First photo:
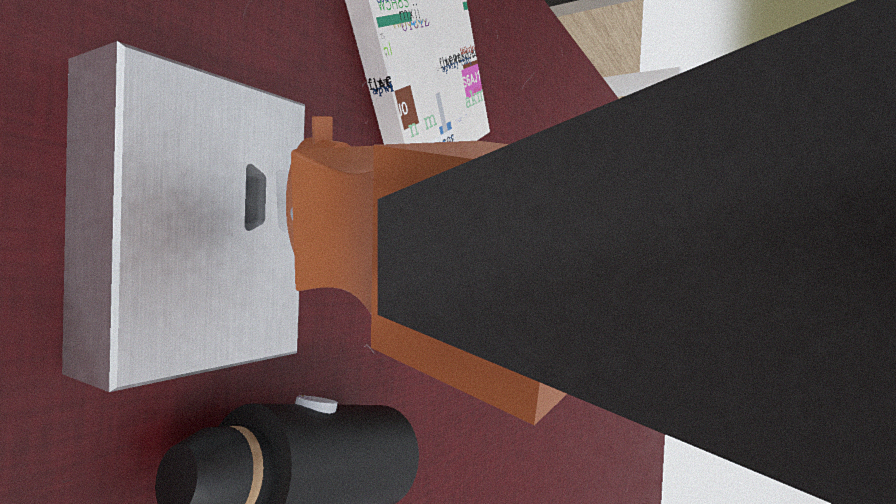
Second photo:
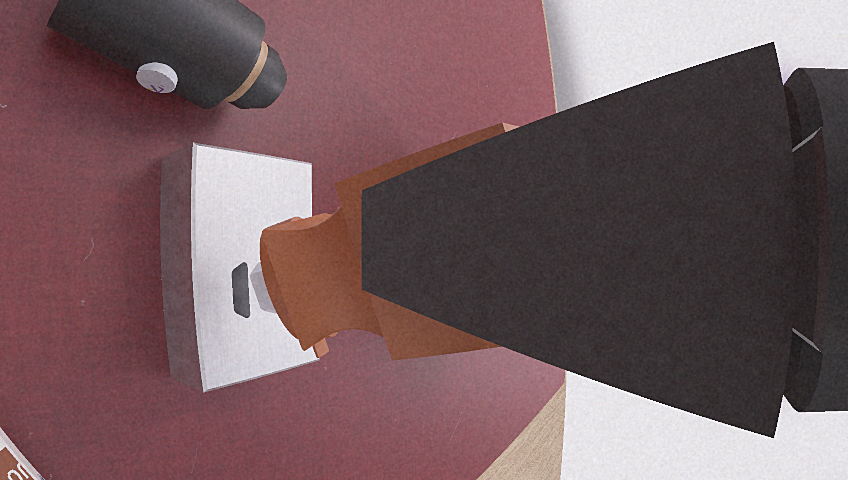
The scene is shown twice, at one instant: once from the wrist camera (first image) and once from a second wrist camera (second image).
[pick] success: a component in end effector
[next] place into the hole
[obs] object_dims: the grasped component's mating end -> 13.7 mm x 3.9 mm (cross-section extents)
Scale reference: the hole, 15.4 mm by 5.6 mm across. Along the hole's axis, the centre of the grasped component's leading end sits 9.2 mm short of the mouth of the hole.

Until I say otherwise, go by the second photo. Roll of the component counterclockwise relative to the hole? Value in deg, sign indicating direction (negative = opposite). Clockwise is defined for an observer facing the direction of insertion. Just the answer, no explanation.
13

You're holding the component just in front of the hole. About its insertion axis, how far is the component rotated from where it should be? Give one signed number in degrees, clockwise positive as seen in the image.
-13°

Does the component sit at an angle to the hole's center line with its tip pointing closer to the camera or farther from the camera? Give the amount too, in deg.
Closer, 3°

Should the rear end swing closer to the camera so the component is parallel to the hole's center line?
Yes

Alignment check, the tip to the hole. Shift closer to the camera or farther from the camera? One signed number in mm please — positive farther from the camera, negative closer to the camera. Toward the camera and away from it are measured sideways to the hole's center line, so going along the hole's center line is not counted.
0.4
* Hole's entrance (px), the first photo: (255, 198)
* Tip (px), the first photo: (283, 199)
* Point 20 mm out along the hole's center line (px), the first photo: (317, 196)
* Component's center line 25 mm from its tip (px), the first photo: (360, 220)
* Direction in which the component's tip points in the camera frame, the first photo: [-0.79, -0.23, 0.57]
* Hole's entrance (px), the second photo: (240, 290)
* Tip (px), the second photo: (259, 290)
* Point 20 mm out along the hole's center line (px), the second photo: (288, 293)
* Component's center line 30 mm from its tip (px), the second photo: (350, 268)
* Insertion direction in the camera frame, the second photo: [-0.86, 0.05, 0.51]
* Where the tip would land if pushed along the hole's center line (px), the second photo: (239, 289)
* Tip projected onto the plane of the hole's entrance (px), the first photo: (257, 199)

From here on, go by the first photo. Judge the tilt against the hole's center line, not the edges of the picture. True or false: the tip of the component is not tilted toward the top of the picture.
False

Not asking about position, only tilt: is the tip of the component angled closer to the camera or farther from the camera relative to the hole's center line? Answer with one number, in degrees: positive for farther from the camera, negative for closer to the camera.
5

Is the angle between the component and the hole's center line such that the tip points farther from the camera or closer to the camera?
Farther
